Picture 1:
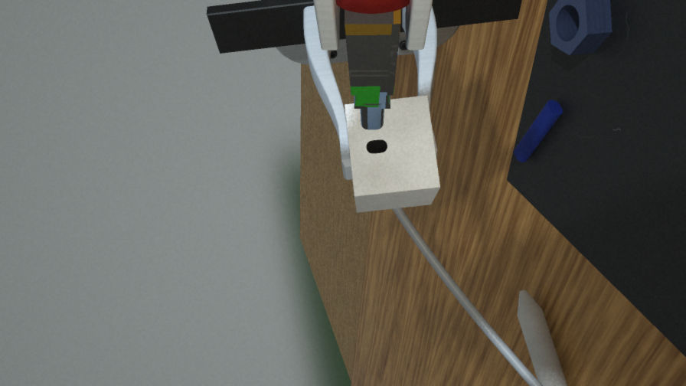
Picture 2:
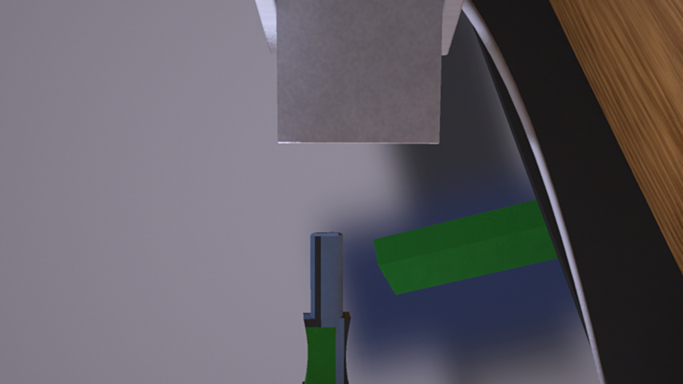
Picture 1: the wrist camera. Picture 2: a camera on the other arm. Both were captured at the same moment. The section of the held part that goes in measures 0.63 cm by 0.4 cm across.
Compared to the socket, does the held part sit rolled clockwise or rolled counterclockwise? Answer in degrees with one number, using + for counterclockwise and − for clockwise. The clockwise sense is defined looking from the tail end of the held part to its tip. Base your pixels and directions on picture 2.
-7

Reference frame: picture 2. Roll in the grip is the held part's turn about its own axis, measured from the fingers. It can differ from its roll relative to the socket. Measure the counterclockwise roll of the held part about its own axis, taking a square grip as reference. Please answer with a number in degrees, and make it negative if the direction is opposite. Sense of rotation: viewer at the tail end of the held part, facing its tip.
0

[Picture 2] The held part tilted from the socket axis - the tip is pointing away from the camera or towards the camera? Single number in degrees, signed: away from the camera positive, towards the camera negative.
0

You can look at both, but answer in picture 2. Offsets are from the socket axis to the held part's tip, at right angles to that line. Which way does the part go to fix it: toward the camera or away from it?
Away from the camera, 1.5 mm.

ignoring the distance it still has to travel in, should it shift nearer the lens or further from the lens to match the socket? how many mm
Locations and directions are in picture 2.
further from the lens, 1.5 mm
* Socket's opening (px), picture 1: (376, 146)
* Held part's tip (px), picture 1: (372, 123)
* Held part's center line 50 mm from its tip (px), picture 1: (372, 36)
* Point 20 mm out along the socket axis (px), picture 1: (377, 125)
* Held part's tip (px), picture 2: (326, 234)
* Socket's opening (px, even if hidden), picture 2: (334, 140)
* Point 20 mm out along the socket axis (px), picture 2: (333, 244)
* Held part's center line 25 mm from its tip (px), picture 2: (326, 359)
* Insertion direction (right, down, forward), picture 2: [0.00, -0.99, -0.12]
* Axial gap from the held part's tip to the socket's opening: 17.7 mm
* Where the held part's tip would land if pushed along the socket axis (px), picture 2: (326, 140)
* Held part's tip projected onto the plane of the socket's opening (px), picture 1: (372, 142)

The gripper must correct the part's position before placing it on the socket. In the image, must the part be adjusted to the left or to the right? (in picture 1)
To the right

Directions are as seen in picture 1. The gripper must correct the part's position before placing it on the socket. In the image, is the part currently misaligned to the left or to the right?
To the left
